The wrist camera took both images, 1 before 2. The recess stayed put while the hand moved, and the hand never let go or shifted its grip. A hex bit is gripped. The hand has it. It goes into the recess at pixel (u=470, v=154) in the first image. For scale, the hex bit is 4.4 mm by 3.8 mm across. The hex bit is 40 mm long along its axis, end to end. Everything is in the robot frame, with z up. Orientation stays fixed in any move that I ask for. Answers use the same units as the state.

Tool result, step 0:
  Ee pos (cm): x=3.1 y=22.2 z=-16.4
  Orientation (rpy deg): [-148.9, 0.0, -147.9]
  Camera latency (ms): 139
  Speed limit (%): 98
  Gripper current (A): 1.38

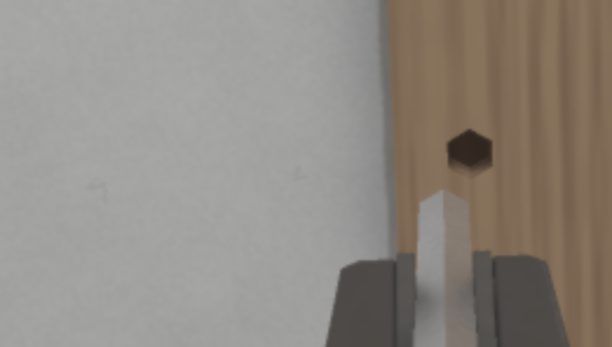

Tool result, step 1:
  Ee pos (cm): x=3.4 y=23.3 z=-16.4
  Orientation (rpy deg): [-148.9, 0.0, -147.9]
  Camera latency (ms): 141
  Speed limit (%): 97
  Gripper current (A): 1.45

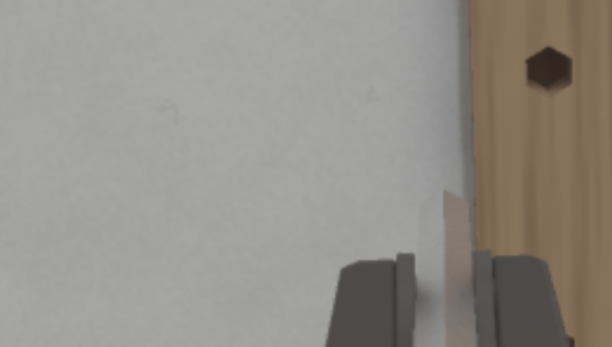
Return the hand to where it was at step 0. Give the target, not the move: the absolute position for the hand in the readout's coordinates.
x=3.1 y=22.2 z=-16.4
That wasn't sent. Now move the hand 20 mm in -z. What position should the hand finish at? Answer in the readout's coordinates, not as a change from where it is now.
x=3.4 y=23.3 z=-18.4
